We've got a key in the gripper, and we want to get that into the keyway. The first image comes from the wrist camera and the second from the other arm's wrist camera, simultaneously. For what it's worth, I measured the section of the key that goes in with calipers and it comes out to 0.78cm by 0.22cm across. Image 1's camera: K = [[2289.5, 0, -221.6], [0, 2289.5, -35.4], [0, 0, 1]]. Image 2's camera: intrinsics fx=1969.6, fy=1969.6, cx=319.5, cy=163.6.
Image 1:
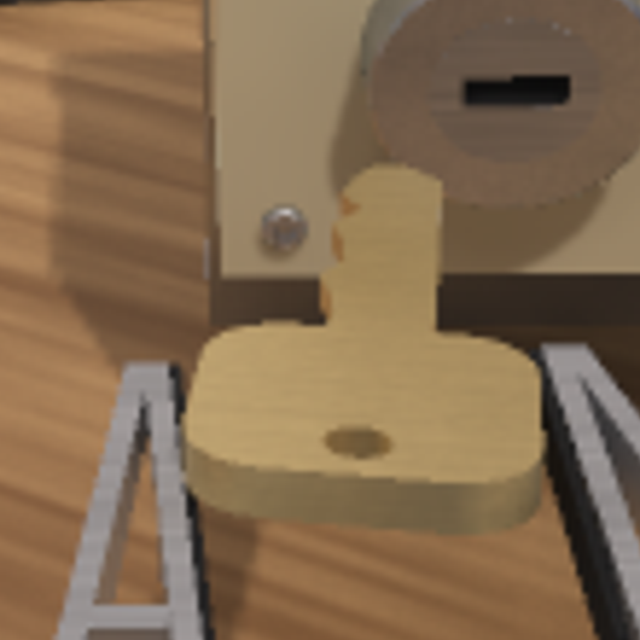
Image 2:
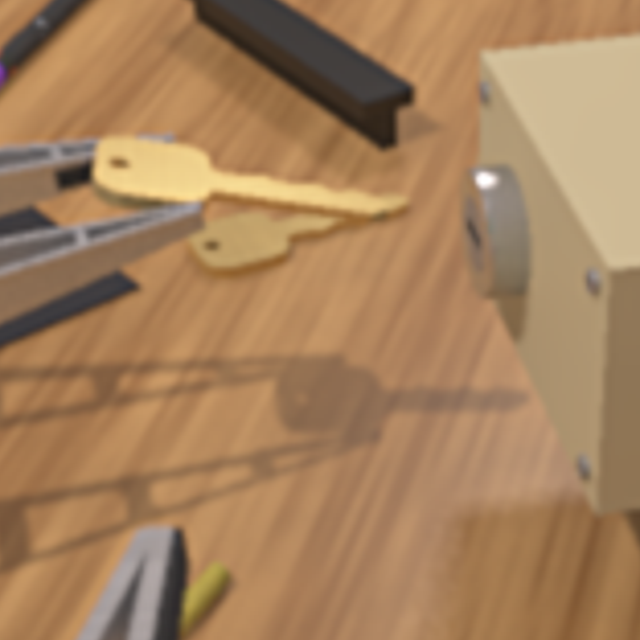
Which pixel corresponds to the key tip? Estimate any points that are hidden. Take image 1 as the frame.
(390, 179)

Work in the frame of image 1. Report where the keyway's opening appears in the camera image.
(515, 91)

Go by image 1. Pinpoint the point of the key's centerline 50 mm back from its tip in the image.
(356, 477)

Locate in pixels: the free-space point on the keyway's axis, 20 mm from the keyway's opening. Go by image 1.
(553, 229)

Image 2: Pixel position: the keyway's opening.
(474, 234)

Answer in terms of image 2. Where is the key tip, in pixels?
(386, 209)

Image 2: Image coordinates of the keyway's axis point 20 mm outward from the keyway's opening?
(363, 247)

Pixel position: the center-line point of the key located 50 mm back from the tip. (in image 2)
(111, 169)

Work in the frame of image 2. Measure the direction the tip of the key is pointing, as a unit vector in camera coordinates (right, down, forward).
[0.98, 0.14, 0.14]

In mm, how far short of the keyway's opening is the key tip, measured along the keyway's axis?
13.4 mm

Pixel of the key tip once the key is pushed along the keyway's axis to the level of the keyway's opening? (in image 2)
(458, 201)

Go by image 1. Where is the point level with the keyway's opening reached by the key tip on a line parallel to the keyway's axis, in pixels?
(374, 91)

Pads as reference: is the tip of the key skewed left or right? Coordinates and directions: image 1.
Right

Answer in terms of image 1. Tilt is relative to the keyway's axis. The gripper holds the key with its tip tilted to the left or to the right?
The tip is tilted to the right.

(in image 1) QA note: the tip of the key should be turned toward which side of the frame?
Left

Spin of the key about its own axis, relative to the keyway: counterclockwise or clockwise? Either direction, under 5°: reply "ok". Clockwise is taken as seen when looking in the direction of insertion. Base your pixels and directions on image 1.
ok

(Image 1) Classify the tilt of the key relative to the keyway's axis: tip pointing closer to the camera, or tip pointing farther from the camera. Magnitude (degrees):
Farther, 14°

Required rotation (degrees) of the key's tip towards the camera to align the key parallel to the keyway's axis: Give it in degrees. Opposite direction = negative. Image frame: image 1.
14
